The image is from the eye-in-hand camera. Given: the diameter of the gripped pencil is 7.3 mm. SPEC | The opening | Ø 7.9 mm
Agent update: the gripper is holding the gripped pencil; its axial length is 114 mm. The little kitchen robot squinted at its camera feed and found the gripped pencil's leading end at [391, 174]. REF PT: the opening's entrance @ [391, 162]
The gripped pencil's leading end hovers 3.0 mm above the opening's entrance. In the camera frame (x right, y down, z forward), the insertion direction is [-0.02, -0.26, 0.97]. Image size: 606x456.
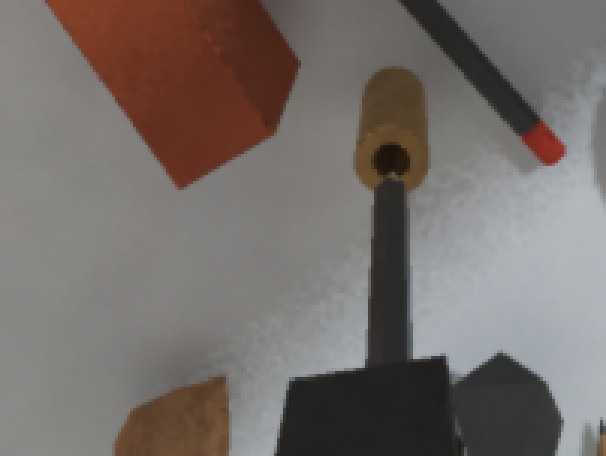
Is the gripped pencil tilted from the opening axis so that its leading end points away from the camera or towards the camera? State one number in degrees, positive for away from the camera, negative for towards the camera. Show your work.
If it were straight, the gripped pencil would be seen about 20° from end-on
It's seen about 22° from end-on
Its back end leans 22 - 20 = 2° away from the camera, so its leading end points towards the camera
So: -2
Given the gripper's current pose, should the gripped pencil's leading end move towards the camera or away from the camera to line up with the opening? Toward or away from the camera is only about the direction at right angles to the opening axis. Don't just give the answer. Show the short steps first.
Leading end at [391, 174], opening at [391, 162]
Gap along the axis ≈ 3.0 mm
Pushed straight in, it lands at [391, 169]
Its miss has a component of 7.0 px away from the camera
Scale that way ≈ 4.48 px/mm
Offset = 7.0 / 4.48 = 1.6 mm
So: Towards
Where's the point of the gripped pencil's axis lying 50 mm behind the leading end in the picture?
[390, 287]
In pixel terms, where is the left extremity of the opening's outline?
[372, 161]
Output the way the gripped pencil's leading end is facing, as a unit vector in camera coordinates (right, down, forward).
[-0.03, -0.29, 0.96]
